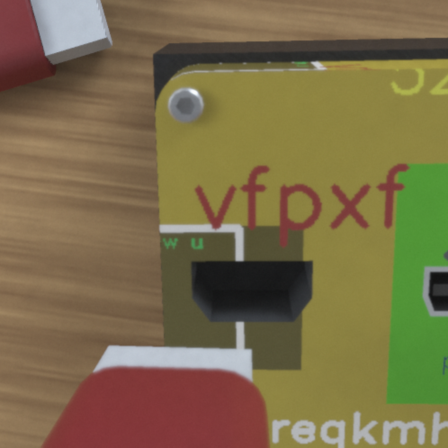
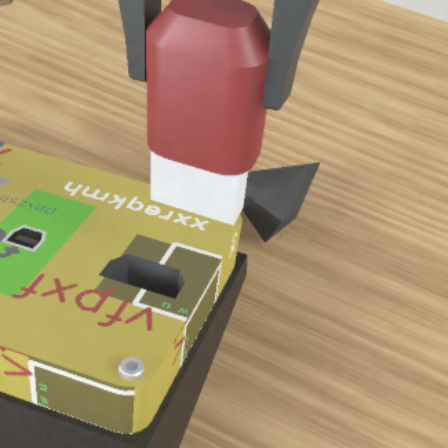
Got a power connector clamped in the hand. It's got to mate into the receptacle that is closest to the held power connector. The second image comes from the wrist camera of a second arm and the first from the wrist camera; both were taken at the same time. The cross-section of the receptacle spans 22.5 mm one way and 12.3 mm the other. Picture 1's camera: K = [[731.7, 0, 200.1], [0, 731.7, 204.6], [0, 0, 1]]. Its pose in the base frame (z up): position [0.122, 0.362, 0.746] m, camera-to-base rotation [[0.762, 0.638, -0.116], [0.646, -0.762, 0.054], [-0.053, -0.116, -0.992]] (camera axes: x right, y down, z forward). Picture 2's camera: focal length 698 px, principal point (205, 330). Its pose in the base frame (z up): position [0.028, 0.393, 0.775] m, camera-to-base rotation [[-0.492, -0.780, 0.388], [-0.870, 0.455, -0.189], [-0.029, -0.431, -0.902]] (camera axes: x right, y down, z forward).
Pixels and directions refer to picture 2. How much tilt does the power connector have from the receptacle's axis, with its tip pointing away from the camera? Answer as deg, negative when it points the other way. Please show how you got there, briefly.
Tip at (200, 198)
30 mm back along its center line: (207, 94)
If it were straight, that would be at (213, 84)
The difference has a component of 9.0 px nearer to the camera
At about 1.95 px/mm, that's 9.0 / 1.95 = 4.6 mm
Its tail end leans asin(4.6 / 30) = 9° that way, so its tip points further from the camera
So: 9
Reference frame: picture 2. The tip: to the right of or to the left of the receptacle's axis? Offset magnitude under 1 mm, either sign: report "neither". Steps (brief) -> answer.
Tip at (200, 198), receptacle at (145, 274)
Gap along the axis ≈ 25.4 mm
Pushed straight in, it lands at (191, 275)
Its miss has a component of 46.0 px to the right
Scale that way ≈ 3.61 px/mm
Offset = 46.0 / 3.61 = 12.7 mm
So: Right
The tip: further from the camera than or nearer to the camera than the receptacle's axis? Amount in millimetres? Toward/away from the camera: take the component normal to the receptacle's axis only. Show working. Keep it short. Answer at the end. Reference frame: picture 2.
Picture 2: tip at (200, 198), receptacle at (145, 274)
Picture 1: tip at (179, 384), receptacle at (251, 291)
Let g be the gap along the axis, d the offset away from picture 2's camera, and s the offset to the right in picture 2
s ≈ 12.7 mm
In picture 2 it looks 20.1 mm out along the axis: 0.78 g + 0.63 d - 0.03 s = 20.1
In picture 1 it looks 13.9 mm out along the axis: 0.38 g + 0.89 d + 0.25 s = 13.9
Solving: g = 25.2 mm, d = 1.3 mm
So: 1.3 mm further
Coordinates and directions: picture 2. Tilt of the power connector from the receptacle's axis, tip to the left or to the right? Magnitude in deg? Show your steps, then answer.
Tip at (200, 198)
30 mm back along its center line: (207, 94)
If it were straight, that would be at (213, 84)
The difference has a component of 5.7 px to the left
At about 4.5 px/mm, that's 5.7 / 4.5 = 1.3 mm
Its tail end leans asin(1.3 / 30) = 2° that way, so its tip points to the right
So: 2 deg right
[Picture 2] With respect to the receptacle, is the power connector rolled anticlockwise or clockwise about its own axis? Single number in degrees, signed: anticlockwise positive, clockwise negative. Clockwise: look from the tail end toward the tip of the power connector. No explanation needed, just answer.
-1
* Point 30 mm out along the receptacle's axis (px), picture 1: (255, 370)
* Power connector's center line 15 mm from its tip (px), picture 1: (169, 424)
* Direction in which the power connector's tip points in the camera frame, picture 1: [0.06, -0.12, 0.99]
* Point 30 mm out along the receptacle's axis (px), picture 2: (150, 179)
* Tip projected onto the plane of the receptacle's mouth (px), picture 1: (189, 316)
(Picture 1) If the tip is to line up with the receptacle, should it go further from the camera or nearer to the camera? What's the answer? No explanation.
Nearer
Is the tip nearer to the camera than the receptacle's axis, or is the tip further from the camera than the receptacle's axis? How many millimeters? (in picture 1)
5.8 mm further
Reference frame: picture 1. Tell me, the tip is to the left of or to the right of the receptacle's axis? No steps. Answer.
Left
